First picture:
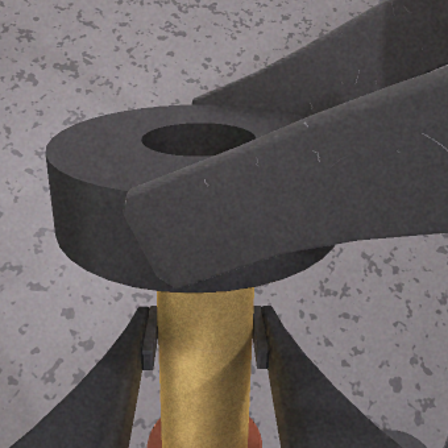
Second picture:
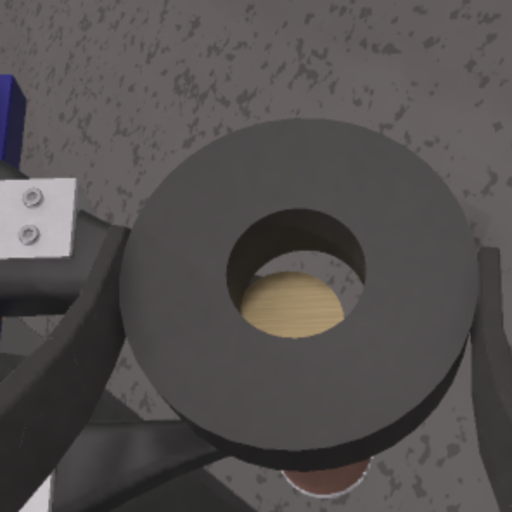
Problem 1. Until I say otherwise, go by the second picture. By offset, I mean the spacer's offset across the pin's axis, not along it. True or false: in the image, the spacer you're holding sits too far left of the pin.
False
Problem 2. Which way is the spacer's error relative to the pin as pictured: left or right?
Right
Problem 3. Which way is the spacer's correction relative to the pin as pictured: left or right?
Left
